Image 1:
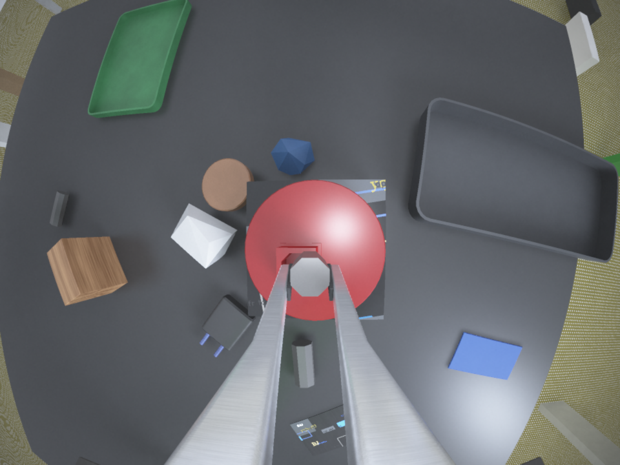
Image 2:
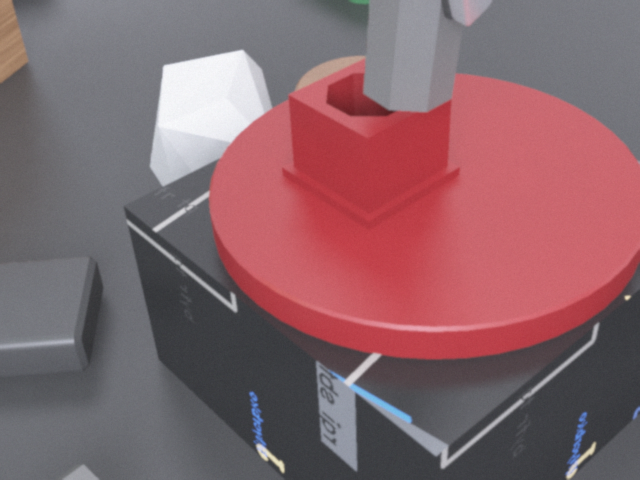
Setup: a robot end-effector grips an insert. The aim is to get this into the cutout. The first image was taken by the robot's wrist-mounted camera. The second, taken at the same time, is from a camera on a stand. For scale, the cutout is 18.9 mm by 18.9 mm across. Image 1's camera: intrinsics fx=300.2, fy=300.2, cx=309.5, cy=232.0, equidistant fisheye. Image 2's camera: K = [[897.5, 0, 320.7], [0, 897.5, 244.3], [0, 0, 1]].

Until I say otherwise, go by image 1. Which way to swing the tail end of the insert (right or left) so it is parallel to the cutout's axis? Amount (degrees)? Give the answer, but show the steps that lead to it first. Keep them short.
Leading end at (310, 266)
30 mm back along its center line: (310, 273)
If it were straight, that would be at (304, 273)
The difference has a component of 5.9 px right
At about 1.92 px/mm, that's 5.9 / 1.92 = 3.1 mm
Its tail end leans asin(3.1 / 30) = 6° that way, so its leading end points left
=> left, 6°

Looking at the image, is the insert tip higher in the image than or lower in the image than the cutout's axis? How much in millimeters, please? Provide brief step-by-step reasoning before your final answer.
Leading end at (310, 266), cutout at (295, 267)
Gap along the axis ≈ 5.0 mm
Pushed straight in, it lands at (310, 265)
Its miss has a component of 3.0 px toward the top of the picture
Scale that way ≈ 1.56 px/mm
Offset = 3.0 / 1.56 = 1.9 mm
=> higher, 1.9 mm
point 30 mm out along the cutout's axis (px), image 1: (287, 275)
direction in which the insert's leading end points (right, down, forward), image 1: [0.00, -0.01, 1.00]
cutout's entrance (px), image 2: (369, 93)
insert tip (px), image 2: (407, 85)
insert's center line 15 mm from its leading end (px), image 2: (414, 22)
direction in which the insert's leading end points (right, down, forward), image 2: [-0.03, 0.72, 0.69]
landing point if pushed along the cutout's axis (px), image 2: (406, 106)

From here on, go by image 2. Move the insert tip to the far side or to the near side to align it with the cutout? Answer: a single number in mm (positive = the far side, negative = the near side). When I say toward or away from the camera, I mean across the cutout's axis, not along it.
5.4

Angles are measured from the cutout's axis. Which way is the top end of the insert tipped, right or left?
It's tipped right.

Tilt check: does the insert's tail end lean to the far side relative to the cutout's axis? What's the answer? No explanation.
no

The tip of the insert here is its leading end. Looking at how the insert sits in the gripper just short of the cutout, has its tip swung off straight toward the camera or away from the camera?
Its tip has swung 4° away from the camera.
